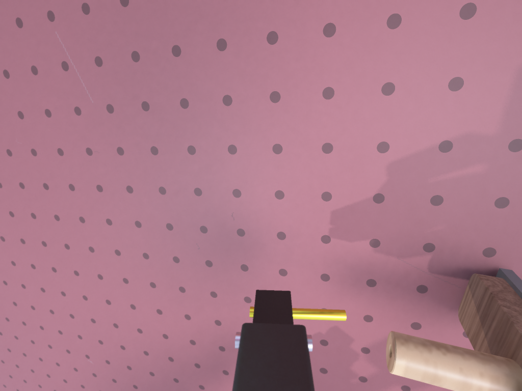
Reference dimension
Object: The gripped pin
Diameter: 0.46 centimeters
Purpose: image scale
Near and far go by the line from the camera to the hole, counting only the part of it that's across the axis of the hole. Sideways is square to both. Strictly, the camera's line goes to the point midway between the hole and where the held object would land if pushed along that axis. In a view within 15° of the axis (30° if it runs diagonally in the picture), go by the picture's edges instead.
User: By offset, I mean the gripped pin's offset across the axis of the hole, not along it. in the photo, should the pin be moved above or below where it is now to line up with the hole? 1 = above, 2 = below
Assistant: 2
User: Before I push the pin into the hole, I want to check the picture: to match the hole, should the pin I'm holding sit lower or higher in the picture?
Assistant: lower
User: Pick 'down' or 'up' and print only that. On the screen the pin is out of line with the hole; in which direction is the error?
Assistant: up
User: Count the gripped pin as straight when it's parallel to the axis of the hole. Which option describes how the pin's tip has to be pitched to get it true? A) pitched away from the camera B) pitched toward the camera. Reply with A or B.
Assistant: B
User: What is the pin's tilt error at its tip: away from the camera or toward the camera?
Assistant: The tip is off by 9.1° away from the camera.
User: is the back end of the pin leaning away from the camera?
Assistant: no
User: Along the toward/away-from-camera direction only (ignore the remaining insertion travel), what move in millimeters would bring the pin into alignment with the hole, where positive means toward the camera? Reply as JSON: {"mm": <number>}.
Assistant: {"mm": -6.7}
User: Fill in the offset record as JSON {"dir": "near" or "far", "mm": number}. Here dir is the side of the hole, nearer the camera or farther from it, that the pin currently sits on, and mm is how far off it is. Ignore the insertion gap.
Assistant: {"dir": "near", "mm": 6.7}
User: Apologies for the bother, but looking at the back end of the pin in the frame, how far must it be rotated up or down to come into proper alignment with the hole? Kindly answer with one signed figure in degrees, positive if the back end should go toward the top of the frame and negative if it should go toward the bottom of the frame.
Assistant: +10.8°
